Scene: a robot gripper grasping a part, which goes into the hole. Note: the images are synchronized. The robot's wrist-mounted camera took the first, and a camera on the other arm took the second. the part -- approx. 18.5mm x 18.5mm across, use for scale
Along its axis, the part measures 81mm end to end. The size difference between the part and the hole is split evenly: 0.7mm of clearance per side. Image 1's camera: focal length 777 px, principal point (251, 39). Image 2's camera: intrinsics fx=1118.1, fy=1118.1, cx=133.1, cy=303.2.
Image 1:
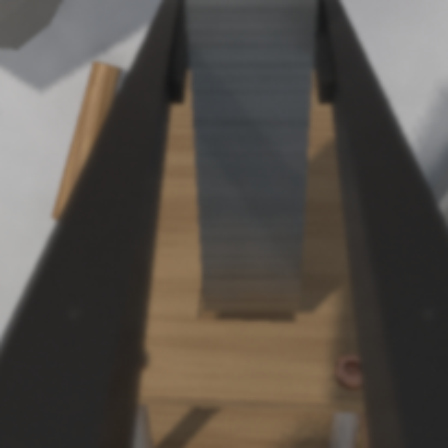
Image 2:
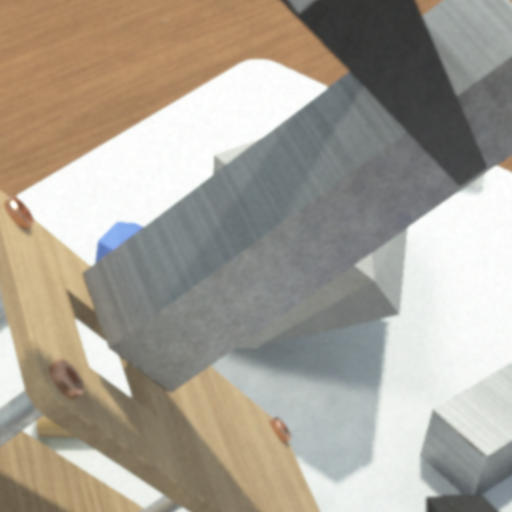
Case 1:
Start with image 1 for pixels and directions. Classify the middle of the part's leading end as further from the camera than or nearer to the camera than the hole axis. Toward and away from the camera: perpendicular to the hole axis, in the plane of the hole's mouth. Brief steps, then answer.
Image 1: tip at (251, 274), hole at (249, 279)
Image 2: tip at (124, 334), hole at (111, 352)
Let g be the gap along the axis, d the offset away from image 1's camera, and s the offset to the right in image 1
s ≈ 0.4 mm
In image 1 it looks 1.0 mm out along the axis: 0.61 g + 0.79 d = 1.0
In image 2 it looks 3.6 mm out along the axis: 0.95 g + 0.22 d - 0.21 s = 3.6
Solving: g = 4.4 mm, d = -2.1 mm
Answer: nearer
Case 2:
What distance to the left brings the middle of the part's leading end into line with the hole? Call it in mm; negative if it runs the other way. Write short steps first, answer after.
Tip at (251, 274), hole at (249, 279)
Gap along the axis ≈ 4.4 mm
Pushed straight in, it lands at (251, 288)
Its miss has a component of 2.0 px to the right
Scale that way ≈ 4.83 px/mm
Offset = 2.0 / 4.83 = 0.4 mm
Answer: 0.4
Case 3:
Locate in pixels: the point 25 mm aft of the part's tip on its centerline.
(251, 186)
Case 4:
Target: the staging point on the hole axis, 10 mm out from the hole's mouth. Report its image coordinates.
(249, 247)
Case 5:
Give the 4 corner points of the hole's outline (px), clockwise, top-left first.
(206, 240), (296, 243), (297, 322), (197, 318)
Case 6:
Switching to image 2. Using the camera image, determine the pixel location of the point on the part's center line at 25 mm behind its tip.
(239, 251)
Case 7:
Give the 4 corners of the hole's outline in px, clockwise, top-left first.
(65, 287), (130, 339), (157, 416), (89, 366)
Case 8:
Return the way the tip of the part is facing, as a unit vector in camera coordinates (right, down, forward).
[-0.78, 0.57, 0.27]
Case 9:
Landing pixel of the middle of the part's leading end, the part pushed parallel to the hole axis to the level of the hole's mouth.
(105, 348)
